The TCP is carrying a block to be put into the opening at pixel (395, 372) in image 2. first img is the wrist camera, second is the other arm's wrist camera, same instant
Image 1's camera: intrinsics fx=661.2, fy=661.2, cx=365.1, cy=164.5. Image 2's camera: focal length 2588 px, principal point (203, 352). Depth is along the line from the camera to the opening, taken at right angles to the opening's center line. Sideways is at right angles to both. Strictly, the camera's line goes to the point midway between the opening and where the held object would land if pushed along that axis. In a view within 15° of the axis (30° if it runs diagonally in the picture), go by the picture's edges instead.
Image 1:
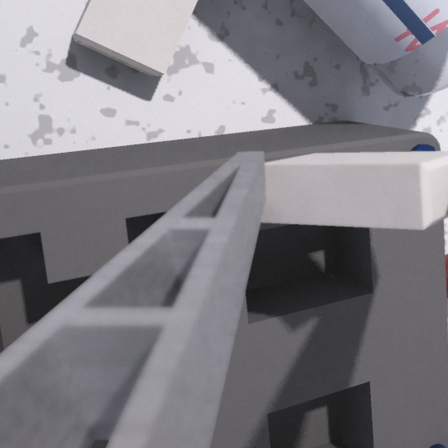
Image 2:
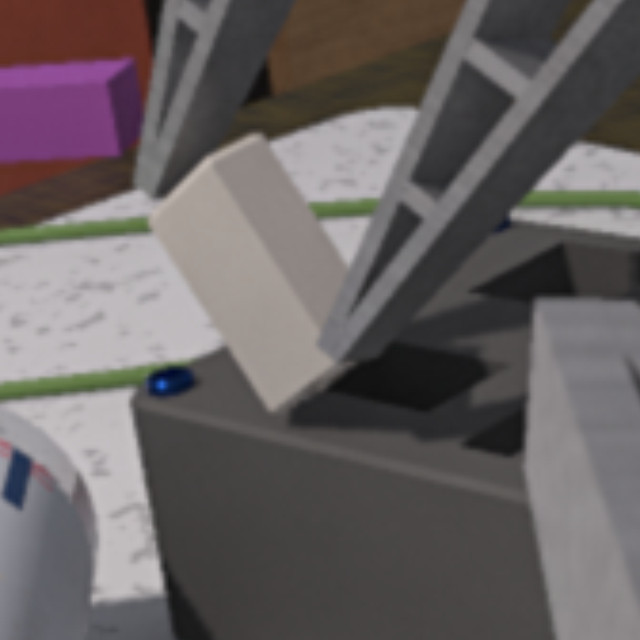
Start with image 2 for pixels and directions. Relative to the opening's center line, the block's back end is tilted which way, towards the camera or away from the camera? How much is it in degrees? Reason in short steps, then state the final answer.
If it were straight, the block would be seen about 69° from end-on
It's seen about 93° from end-on
Its back end leans 93 - 69 = 24° away from the camera, so its tip points towards the camera
Answer: Away, 24°
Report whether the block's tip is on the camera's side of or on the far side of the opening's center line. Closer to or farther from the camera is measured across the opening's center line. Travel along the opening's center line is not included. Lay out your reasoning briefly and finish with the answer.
Image 2: tip at (333, 378), opening at (395, 372)
Image 1: tip at (283, 185), opening at (310, 265)
Let g be the gap along the axis, d the offset away from image 2's camera, and s the offset to the right in image 2
s ≈ -8.0 mm
In image 2 it looks 0.4 mm out along the axis: 0.93 g + 0.37 d = 0.4
In image 1 it looks -11.4 mm out along the axis: 0.47 g + 0.88 d - 0.04 s = -11.4
Solving: g = 7.3 mm, d = -17.2 mm
Answer: Camera's side
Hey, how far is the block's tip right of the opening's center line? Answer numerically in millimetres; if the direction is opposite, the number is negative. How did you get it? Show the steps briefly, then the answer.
Tip at (333, 378), opening at (395, 372)
Gap along the axis ≈ 7.2 mm
Pushed straight in, it lands at (341, 431)
Its miss has a component of 61.8 px left
Scale that way ≈ 7.76 px/mm
Offset = 61.8 / 7.76 = 8.0 mm
Answer: -8.0
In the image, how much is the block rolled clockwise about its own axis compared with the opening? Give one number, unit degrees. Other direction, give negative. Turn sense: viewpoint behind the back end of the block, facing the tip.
3
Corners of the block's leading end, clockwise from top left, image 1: (252, 170), (307, 159), (310, 198), (255, 214)
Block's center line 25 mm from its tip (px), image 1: (416, 186)
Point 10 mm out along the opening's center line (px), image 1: (332, 279)
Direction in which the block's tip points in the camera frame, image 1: [-0.88, 0.01, 0.48]
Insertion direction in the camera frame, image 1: [-0.47, -0.13, 0.87]
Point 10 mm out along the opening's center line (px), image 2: (385, 302)
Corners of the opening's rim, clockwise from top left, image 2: (280, 380), (367, 335), (513, 364), (426, 412)
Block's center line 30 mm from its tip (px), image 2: (204, 179)
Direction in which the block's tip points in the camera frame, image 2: [0.54, 0.84, -0.09]
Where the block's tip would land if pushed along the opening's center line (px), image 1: (269, 179)
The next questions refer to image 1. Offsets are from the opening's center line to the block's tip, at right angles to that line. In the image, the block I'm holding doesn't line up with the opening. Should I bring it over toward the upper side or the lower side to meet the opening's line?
lower
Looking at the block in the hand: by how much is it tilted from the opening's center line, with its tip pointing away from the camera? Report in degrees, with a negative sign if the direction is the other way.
-27
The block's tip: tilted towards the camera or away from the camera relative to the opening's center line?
Towards
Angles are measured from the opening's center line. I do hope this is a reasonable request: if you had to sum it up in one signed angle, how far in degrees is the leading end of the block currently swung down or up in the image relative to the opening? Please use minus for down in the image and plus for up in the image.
-21°
